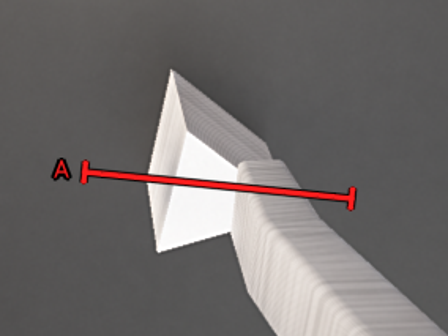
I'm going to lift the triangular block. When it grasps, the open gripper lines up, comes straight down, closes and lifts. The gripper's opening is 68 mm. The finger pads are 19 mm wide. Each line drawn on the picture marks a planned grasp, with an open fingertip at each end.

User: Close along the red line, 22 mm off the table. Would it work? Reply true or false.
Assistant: true
